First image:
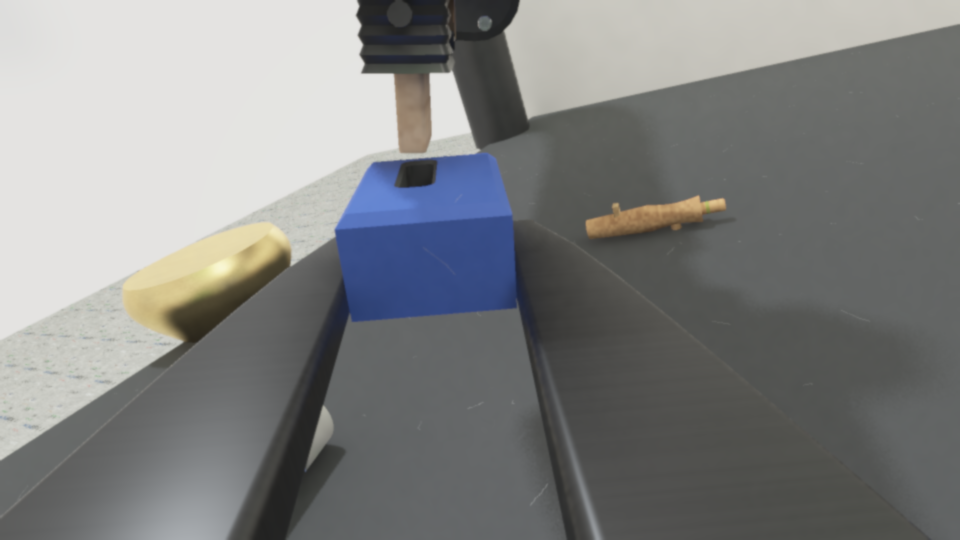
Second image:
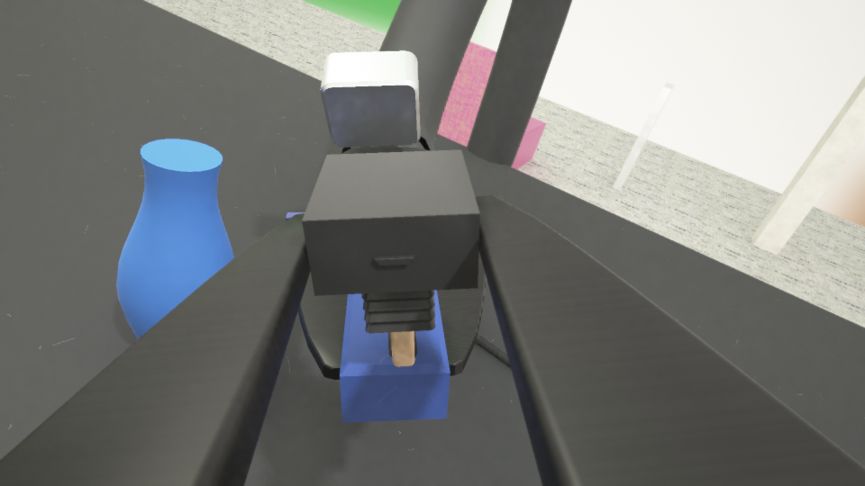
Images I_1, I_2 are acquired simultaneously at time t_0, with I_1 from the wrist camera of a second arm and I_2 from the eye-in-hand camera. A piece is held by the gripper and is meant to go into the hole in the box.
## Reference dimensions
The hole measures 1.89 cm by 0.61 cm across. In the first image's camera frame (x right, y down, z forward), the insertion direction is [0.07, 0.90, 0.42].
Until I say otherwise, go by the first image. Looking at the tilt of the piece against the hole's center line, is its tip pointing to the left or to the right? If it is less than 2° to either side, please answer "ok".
Left
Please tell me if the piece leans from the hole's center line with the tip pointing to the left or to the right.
Left
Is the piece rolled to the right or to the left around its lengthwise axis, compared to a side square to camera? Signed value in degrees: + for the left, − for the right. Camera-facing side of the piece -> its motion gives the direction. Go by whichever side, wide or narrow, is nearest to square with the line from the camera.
+6
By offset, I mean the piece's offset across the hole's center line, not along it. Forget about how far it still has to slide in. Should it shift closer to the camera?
Yes
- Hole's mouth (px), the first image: (417, 172)
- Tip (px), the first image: (416, 144)
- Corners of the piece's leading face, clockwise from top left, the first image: (408, 136), (432, 135), (425, 153), (398, 153)
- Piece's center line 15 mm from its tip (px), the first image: (412, 67)
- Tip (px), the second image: (403, 342)
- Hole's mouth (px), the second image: (402, 333)
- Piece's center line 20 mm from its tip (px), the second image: (399, 279)
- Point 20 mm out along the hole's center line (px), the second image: (403, 273)
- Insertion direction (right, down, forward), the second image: [-0.04, 0.87, 0.49]
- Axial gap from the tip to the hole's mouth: 3.8 mm
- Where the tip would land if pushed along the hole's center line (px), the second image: (403, 354)
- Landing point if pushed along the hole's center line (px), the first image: (418, 162)
